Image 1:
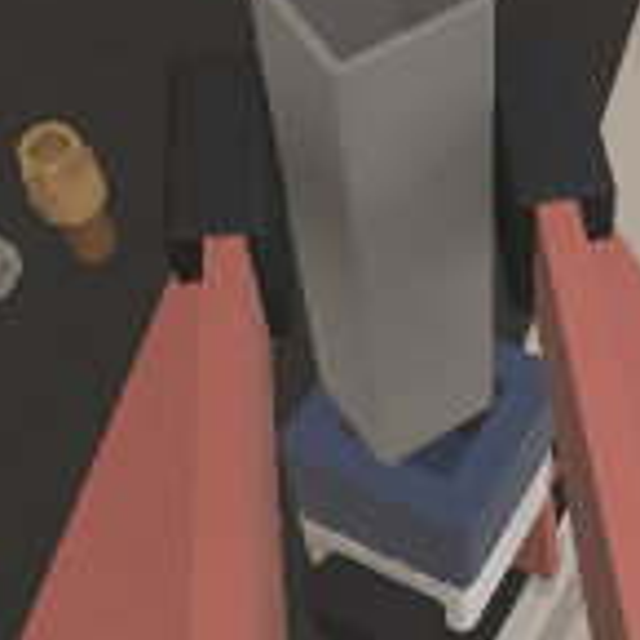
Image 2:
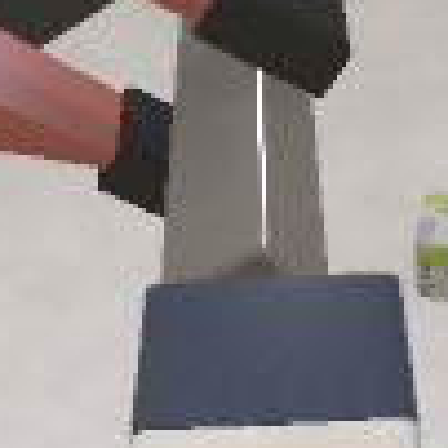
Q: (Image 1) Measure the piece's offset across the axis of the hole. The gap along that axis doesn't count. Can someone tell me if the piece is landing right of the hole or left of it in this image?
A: It's landing left of it.

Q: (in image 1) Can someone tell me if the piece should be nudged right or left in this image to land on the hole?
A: It should be nudged right.

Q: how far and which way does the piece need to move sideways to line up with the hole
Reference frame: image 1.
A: 1.9 mm right

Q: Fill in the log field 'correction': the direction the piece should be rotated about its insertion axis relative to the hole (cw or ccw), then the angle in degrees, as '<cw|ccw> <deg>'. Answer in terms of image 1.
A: ccw 28

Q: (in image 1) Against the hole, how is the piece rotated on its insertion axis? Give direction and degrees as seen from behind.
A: Clockwise 28°

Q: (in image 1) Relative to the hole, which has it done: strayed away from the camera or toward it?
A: toward

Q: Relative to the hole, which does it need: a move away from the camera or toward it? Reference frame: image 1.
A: away

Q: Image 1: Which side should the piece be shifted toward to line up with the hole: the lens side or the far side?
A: the far side

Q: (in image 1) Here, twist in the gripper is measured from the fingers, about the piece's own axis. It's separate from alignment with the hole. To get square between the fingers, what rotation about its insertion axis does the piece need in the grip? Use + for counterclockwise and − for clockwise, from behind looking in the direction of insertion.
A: -27°
